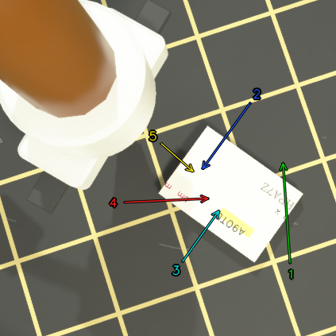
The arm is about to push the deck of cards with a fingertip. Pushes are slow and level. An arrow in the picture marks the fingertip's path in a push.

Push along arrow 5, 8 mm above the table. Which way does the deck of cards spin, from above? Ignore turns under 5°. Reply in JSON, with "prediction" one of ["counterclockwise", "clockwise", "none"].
{"prediction": "none"}
